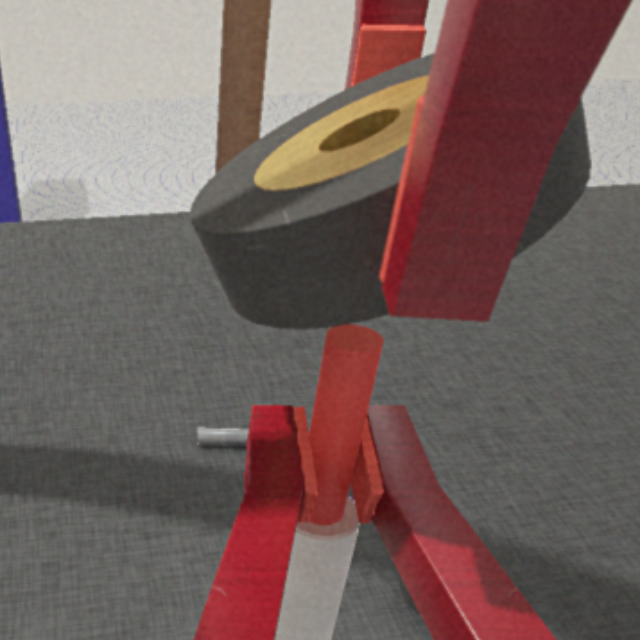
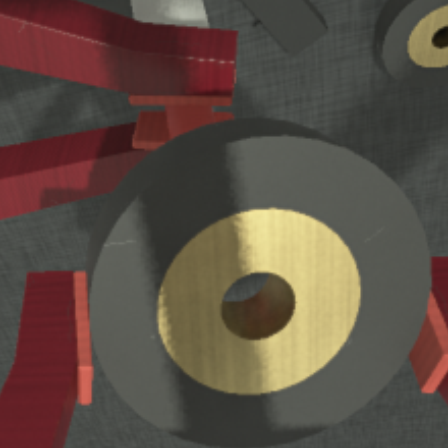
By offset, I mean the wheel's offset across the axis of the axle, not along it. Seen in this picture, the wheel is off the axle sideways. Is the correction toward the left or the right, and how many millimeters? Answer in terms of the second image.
Toward the left, 2.2 mm

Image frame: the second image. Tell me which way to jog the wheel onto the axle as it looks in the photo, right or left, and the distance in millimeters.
Left, 2.2 millimeters

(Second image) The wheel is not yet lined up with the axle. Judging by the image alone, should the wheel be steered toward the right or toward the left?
Toward the left

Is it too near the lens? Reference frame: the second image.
No

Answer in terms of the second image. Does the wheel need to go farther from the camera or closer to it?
Closer to the camera, by 3.3 mm.

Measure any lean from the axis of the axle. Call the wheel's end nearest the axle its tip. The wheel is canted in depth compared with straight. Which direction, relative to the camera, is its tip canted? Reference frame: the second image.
Away from the camera

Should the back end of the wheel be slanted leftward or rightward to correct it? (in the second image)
It should be slanted leftward.
